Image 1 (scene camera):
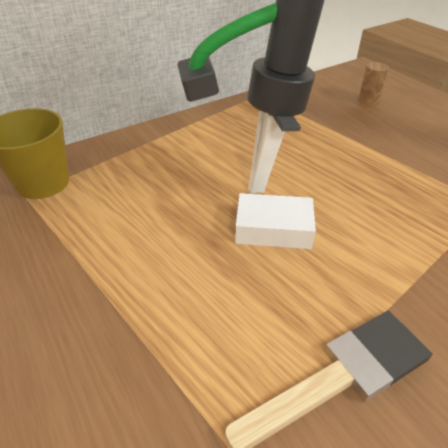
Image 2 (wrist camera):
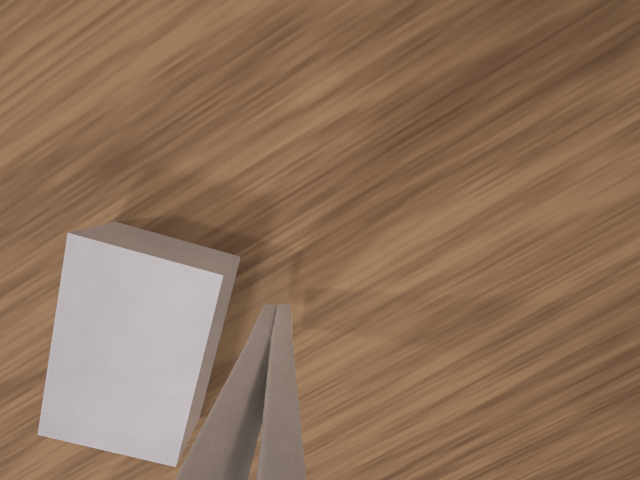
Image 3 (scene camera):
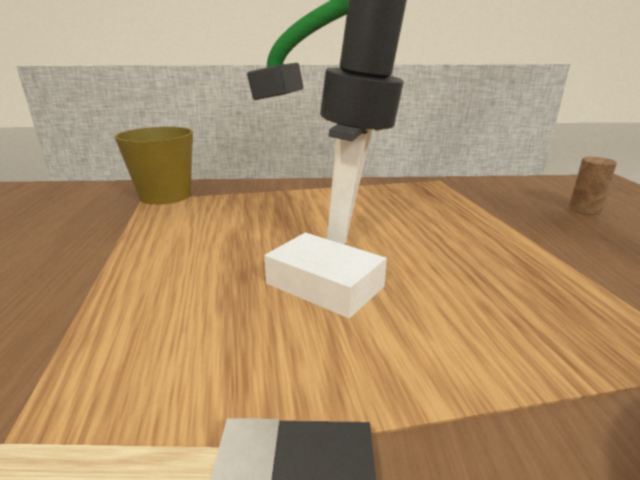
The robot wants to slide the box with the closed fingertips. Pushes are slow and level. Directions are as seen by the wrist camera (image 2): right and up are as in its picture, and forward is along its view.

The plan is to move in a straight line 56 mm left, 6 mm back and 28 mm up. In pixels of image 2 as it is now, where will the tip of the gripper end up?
(129, 253)

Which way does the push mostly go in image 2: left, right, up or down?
left

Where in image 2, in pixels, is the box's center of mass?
(144, 340)

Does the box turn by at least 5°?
Yes
